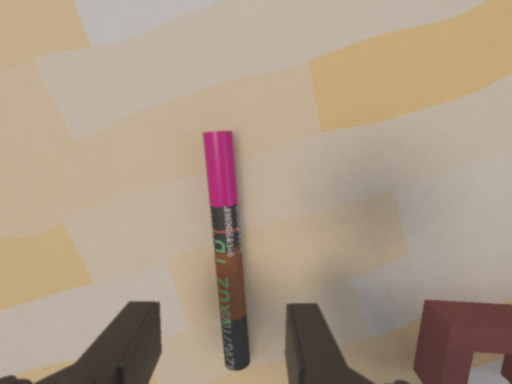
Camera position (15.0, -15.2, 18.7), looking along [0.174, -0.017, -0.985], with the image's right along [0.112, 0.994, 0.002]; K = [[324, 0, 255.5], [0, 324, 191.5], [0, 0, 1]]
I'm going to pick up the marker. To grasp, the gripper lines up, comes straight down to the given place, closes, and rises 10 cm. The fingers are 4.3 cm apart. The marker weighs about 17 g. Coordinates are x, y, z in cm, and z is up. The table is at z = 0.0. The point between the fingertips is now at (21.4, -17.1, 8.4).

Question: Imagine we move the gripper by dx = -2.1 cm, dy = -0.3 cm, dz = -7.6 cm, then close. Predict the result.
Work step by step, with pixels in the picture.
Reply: Open fingertips: (188, 214) and (264, 216)
Their height above the table: 0.8 cm
Way in: clear.
The fingers overlap it by 0.8 cm from their tips.
Width at the pads: 1.7 cm
Once gripped, the pads press on it head-on.
Weight: about 17 g
Center of mass: (228, 253), 2.5 cm horizontally from the middle of where it's gripped
The pads can hold that.
Answer: It's held firmly, and lifts cleanly.

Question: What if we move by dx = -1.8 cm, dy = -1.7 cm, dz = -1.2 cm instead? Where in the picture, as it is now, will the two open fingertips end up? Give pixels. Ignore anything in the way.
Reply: (117, 270) and (232, 272)

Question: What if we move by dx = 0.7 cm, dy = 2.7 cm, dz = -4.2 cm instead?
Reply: (244, 283) and (334, 284)

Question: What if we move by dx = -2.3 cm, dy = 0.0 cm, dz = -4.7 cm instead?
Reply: (181, 226) and (271, 227)

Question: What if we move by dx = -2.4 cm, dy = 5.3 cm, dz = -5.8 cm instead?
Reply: (288, 206) and (373, 207)

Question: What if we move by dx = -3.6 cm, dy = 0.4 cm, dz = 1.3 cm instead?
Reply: (141, 238) and (291, 240)
